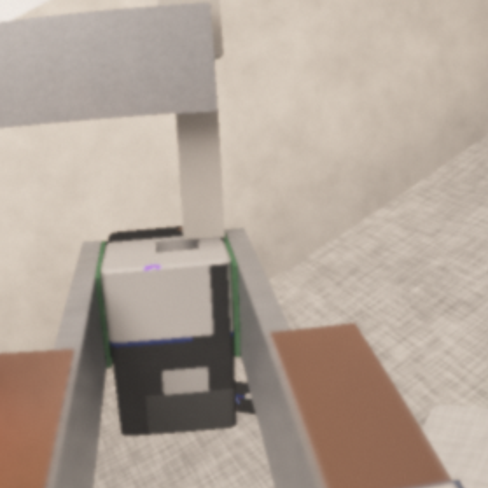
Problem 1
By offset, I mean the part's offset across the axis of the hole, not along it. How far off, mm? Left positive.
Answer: -6 mm
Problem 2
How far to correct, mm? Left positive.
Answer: 6 mm
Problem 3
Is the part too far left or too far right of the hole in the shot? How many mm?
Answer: Right, 6 mm
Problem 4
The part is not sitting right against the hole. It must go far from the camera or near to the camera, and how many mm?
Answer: Near to the camera, by 4 mm.
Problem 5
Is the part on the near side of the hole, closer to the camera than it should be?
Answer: No
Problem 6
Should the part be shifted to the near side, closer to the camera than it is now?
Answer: Yes
